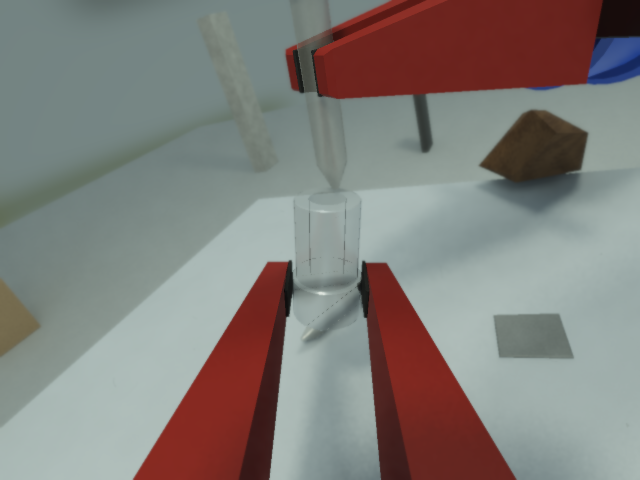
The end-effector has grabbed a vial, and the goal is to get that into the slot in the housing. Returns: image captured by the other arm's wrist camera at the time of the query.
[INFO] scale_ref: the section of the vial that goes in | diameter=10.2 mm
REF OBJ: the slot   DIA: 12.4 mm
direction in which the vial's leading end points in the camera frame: [0.15, 0.84, 0.51]

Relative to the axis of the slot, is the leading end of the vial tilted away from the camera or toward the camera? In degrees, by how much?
5° away

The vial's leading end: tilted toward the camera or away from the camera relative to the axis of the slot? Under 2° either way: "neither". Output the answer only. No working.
away
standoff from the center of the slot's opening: 2 mm
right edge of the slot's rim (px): (346, 198)
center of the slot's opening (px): (327, 198)
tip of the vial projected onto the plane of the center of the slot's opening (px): (335, 193)
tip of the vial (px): (335, 187)

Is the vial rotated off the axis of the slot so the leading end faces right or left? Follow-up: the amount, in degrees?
9° right

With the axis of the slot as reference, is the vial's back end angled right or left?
left
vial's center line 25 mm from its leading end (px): (324, 112)
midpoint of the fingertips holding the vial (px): (305, 73)

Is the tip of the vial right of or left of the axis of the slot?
right

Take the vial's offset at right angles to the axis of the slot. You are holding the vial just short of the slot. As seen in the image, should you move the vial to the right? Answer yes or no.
No
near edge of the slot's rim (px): (327, 205)

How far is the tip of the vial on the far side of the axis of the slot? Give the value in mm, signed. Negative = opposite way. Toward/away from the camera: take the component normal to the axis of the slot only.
+4

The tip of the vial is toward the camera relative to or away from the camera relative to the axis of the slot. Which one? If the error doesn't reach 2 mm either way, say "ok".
away
